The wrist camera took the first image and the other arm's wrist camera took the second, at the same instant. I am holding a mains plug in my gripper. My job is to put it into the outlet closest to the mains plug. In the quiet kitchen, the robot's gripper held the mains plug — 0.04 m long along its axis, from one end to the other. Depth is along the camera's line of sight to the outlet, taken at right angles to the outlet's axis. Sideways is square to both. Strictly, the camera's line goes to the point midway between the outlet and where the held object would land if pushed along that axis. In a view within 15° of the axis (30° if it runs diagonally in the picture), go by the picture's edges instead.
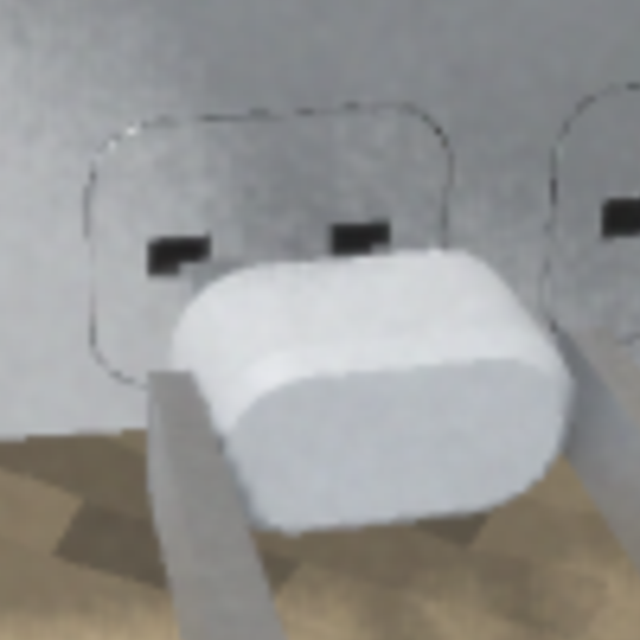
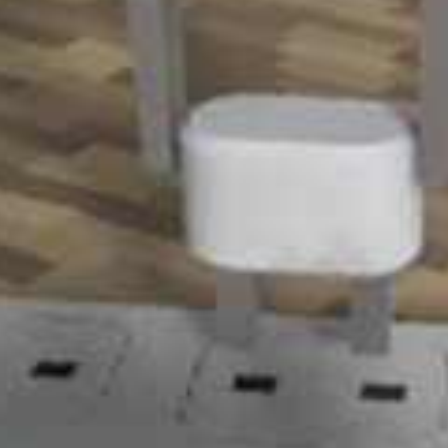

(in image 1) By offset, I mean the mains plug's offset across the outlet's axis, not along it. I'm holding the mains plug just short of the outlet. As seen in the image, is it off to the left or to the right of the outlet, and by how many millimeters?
To the right, 2.5 mm
